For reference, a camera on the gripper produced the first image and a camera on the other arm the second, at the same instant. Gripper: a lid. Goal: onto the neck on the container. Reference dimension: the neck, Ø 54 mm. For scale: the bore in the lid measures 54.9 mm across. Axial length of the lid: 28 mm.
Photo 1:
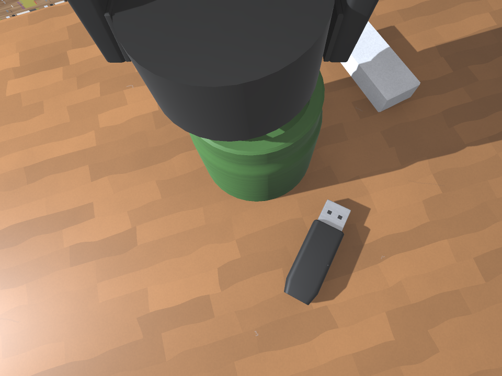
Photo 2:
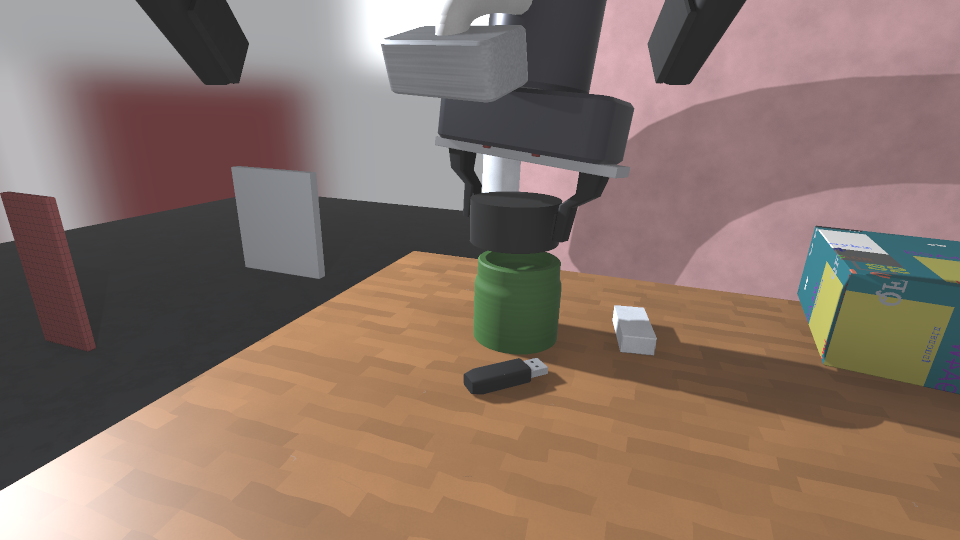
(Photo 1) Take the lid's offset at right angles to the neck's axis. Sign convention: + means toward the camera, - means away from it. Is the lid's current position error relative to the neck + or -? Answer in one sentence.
The error is -.
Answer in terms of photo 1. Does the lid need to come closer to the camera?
Yes.
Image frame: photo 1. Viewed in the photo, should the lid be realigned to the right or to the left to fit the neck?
Right
